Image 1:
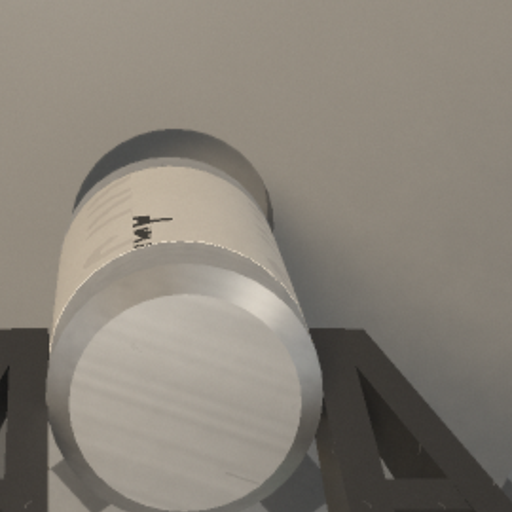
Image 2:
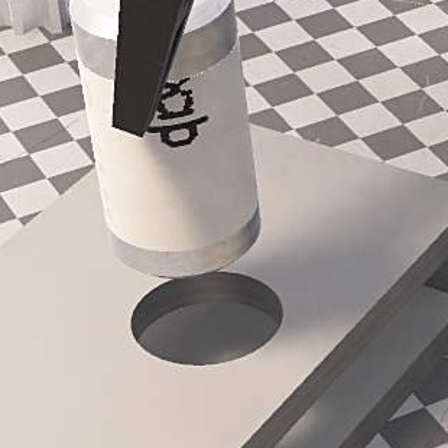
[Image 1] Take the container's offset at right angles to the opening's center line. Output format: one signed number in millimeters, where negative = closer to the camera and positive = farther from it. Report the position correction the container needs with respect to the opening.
2
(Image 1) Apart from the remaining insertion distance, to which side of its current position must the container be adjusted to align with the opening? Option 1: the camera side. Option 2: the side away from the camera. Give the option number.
2
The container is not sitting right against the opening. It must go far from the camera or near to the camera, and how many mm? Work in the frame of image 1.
Far from the camera, by 2 mm.
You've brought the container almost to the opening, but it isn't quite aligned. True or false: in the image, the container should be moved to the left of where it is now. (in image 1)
False
